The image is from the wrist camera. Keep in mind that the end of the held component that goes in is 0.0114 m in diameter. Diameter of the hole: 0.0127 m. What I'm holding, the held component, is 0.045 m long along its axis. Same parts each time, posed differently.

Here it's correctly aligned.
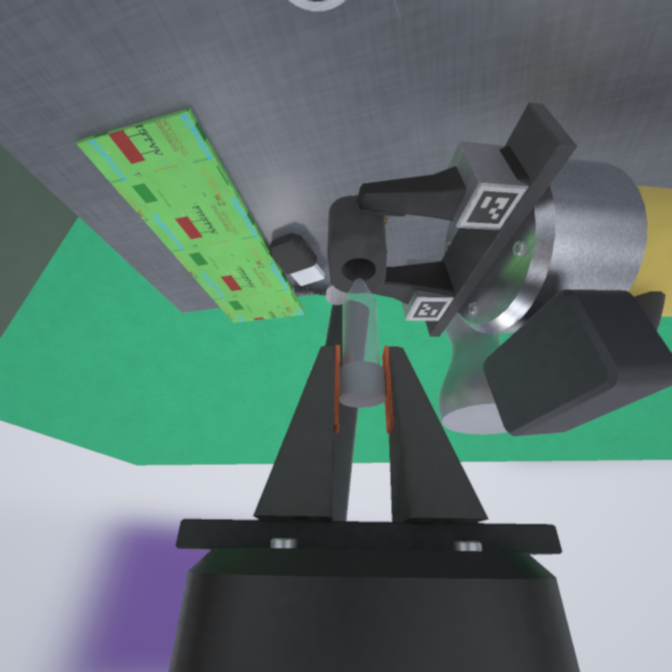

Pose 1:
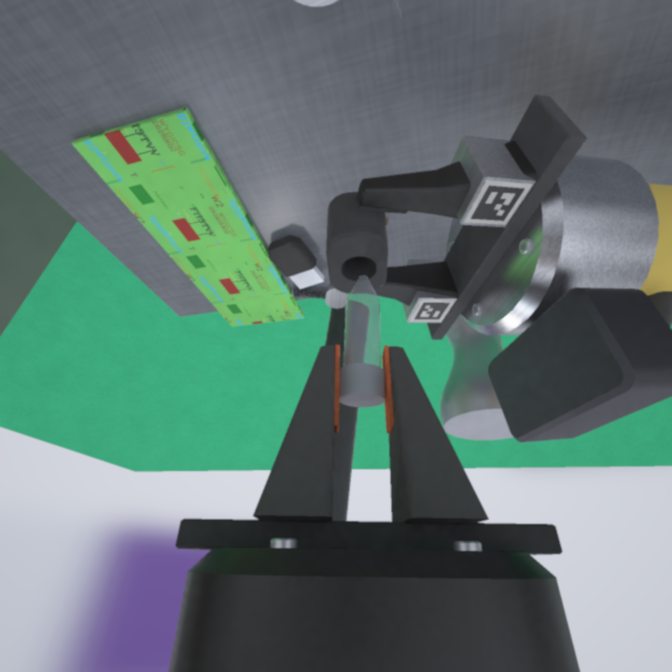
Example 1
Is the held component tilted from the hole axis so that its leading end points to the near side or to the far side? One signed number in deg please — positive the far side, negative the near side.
-4.4

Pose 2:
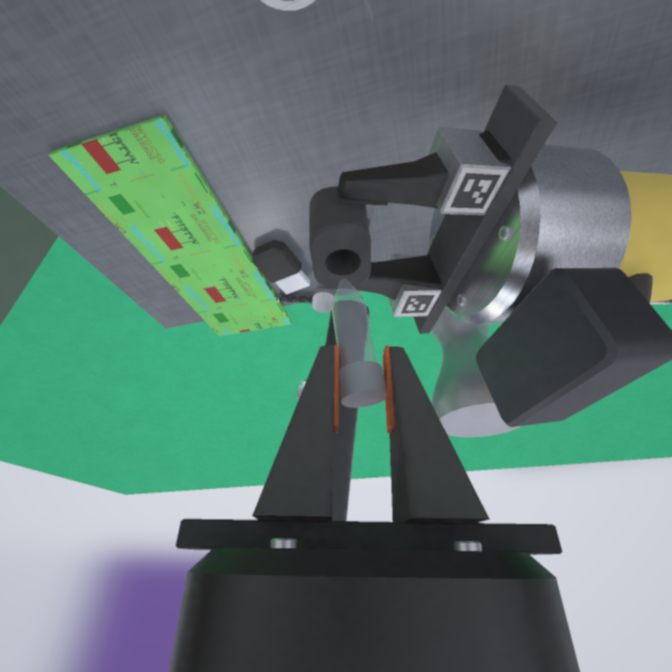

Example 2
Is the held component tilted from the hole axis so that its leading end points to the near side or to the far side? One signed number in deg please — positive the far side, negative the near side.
-3.1

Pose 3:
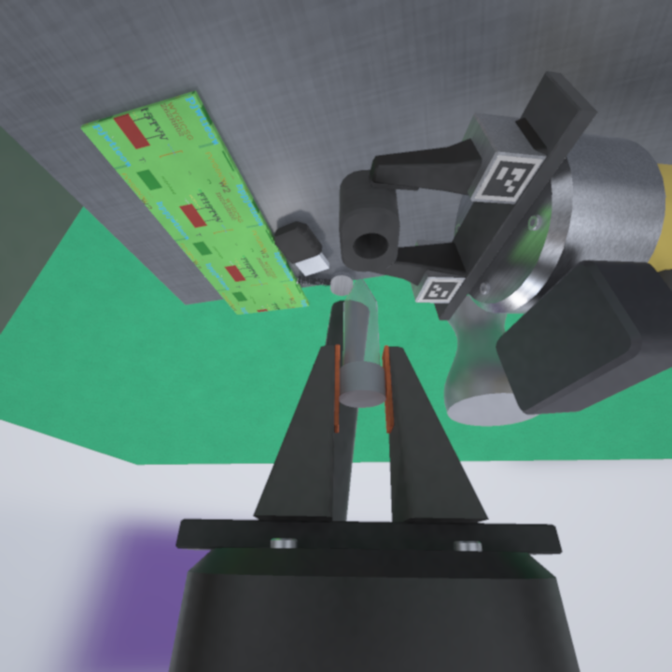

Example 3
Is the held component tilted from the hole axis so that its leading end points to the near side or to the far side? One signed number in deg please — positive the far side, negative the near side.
0.0

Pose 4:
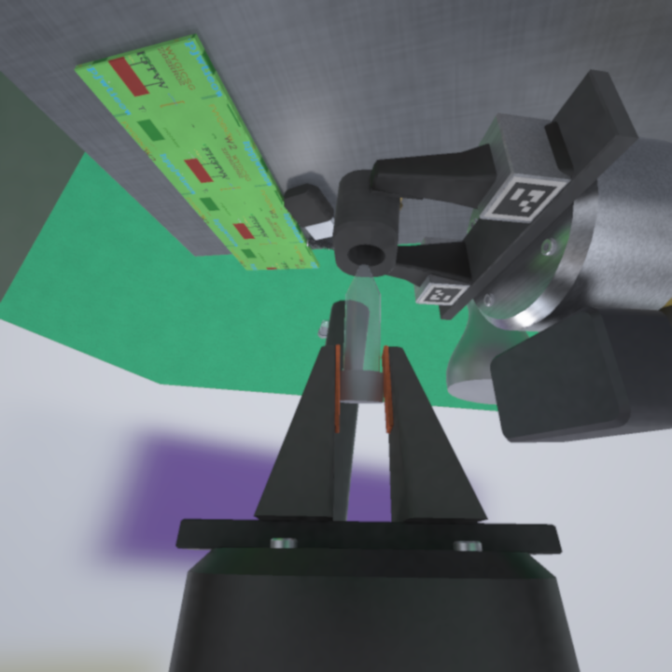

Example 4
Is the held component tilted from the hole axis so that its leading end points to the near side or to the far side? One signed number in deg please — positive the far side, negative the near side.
-8.4

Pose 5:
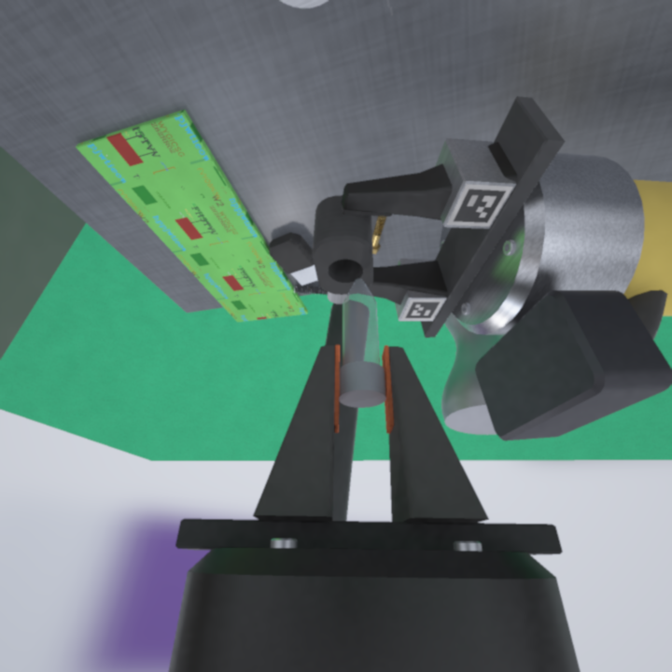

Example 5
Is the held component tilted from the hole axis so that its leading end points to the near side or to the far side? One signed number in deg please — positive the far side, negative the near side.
0.4
